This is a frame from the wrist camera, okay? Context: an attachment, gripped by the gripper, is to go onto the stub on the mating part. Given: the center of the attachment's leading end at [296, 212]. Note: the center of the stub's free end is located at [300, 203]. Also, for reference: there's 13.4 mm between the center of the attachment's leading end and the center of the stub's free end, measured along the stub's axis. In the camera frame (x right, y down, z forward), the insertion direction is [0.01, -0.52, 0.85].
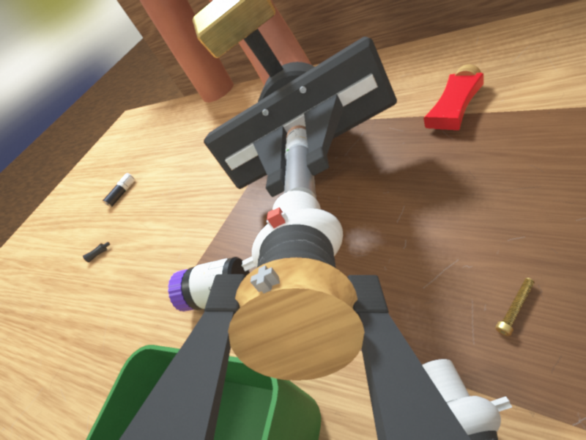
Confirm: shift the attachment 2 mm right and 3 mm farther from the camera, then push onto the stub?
Yes. It's already straight, so go ahead.
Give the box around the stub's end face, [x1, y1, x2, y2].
[287, 192, 312, 214]
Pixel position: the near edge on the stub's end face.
[300, 192]
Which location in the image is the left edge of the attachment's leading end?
[272, 212]
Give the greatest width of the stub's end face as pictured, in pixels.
25 px
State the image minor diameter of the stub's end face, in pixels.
22 px
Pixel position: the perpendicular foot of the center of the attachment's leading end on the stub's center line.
[300, 218]
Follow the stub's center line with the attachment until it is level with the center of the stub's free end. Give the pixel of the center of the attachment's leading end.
[296, 198]
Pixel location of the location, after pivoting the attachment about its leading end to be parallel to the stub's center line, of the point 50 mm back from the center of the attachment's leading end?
[296, 288]
